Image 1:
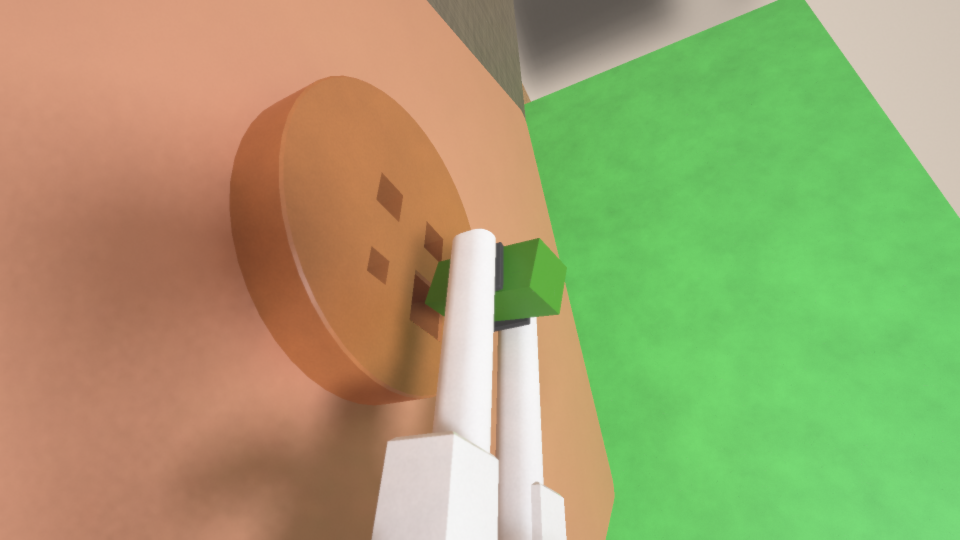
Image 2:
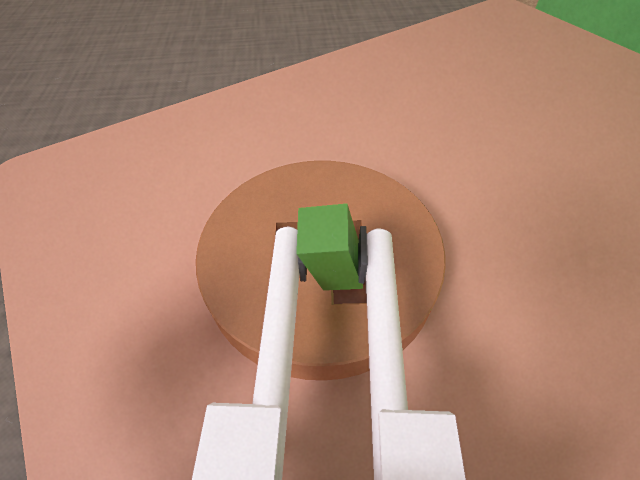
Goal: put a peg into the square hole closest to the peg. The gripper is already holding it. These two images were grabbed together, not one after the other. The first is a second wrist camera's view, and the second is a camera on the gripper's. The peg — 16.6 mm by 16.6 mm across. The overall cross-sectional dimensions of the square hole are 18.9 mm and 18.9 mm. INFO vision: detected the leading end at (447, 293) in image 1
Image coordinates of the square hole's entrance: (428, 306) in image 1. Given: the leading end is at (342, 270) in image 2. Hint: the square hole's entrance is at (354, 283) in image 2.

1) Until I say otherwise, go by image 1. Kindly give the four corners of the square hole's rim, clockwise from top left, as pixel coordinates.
(416, 272), (442, 296), (439, 339), (411, 318)
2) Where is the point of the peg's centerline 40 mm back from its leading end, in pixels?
(544, 277)
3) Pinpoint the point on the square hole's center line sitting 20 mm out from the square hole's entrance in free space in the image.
(475, 294)
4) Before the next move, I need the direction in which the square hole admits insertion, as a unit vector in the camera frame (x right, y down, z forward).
[-0.90, 0.24, 0.38]
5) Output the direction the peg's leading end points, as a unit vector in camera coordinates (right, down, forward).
[-0.76, 0.15, 0.63]
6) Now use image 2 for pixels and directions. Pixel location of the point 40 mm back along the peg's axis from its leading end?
(323, 230)
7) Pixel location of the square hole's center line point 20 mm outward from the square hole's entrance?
(356, 258)
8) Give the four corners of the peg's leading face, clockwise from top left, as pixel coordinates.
(323, 253), (361, 250), (363, 288), (323, 290)
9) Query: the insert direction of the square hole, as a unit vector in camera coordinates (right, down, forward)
[0.02, 0.60, 0.80]
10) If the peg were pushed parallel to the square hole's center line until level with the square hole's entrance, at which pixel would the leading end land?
(341, 284)
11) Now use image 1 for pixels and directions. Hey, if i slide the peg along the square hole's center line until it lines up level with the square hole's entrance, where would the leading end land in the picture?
(420, 300)
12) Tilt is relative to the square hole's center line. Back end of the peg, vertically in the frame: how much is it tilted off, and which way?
3°, down
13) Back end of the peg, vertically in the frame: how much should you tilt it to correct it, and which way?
3°, up
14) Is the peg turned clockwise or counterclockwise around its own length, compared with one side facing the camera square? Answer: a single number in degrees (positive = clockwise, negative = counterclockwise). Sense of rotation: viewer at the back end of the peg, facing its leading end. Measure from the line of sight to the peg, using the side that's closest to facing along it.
+36
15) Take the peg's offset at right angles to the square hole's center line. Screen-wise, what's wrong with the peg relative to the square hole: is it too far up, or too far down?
It's too far up on the screen.
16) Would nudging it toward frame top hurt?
Yes
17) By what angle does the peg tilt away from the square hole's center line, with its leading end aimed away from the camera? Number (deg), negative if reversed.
+17
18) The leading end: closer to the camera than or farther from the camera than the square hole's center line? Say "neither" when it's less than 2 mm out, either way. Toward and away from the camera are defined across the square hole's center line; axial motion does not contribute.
Closer
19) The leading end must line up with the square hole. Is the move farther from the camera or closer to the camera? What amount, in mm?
Farther, 4.7 mm
